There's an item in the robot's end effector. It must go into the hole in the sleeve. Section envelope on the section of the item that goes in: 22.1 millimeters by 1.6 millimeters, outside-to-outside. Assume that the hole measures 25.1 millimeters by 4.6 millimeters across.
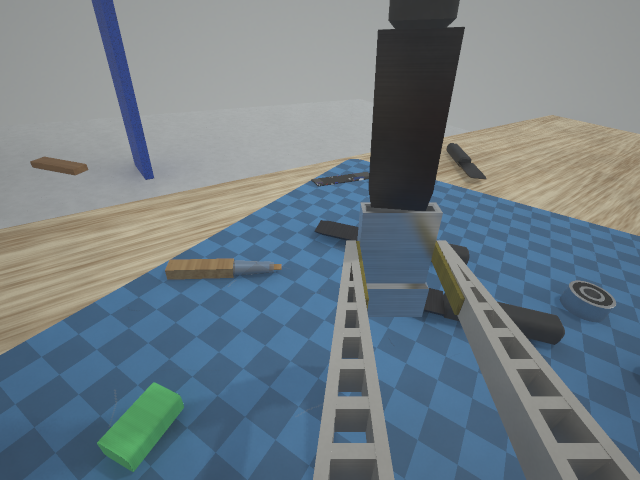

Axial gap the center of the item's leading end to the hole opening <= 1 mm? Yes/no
yes
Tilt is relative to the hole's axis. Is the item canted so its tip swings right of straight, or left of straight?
Right
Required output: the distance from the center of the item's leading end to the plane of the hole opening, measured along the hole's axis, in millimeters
0 mm
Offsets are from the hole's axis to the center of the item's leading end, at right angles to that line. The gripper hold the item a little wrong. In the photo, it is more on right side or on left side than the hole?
Left side
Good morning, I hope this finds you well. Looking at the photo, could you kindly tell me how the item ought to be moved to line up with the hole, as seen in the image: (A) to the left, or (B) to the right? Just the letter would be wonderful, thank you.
B
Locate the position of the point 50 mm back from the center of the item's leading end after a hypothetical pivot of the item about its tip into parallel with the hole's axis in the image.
(422,49)
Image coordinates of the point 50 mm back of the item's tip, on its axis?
(417,50)
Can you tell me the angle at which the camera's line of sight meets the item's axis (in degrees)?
61°
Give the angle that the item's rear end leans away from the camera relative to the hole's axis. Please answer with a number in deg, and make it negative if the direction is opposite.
-1
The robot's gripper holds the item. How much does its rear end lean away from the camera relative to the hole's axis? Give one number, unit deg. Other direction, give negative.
-1
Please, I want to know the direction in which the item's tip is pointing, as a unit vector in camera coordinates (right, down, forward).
[0.03, 0.81, 0.58]
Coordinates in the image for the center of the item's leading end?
(397,208)
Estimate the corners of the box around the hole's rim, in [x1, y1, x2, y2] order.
[366, 204, 436, 210]
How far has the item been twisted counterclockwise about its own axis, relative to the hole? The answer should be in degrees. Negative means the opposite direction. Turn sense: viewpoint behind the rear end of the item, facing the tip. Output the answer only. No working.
-12
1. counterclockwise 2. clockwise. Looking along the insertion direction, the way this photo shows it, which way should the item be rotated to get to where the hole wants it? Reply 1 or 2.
1
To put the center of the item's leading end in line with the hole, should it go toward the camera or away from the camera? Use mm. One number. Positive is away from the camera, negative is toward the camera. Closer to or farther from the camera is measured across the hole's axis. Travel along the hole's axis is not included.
2
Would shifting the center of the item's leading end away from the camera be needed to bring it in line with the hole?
yes
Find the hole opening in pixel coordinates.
(400,207)
